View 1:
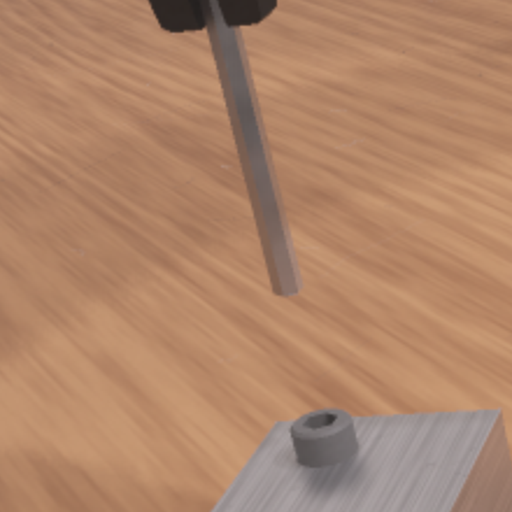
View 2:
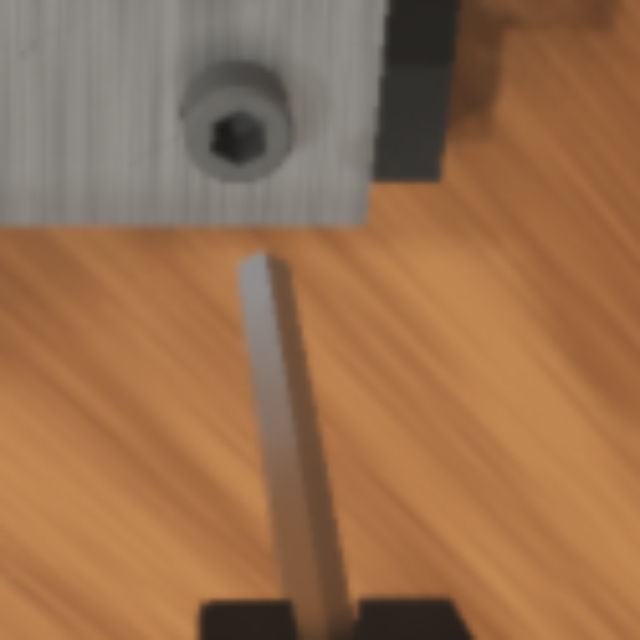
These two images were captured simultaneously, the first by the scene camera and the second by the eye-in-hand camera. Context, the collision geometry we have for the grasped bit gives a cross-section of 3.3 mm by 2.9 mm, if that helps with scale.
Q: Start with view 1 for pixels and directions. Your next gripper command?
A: It's lined up and straight, so slide it straight in.
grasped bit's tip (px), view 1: (289, 291)
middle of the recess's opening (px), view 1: (320, 420)
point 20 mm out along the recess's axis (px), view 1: (278, 253)
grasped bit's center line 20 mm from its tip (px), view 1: (244, 111)
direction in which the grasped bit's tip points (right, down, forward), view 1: [0.14, 0.88, 0.46]
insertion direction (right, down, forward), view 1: [0.14, 0.88, 0.46]
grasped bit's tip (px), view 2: (262, 273)
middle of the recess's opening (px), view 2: (239, 138)
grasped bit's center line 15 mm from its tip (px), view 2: (288, 436)
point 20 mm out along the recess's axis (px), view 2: (269, 314)
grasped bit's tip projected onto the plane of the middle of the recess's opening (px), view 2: (239, 141)
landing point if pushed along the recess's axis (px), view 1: (320, 419)
